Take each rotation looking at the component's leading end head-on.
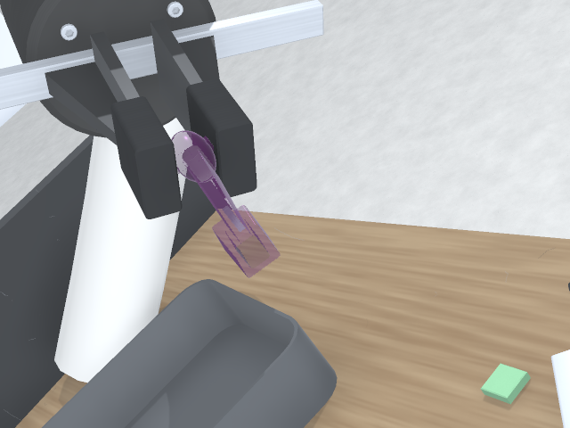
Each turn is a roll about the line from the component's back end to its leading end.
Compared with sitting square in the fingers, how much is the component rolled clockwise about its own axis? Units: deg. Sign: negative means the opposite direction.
-26
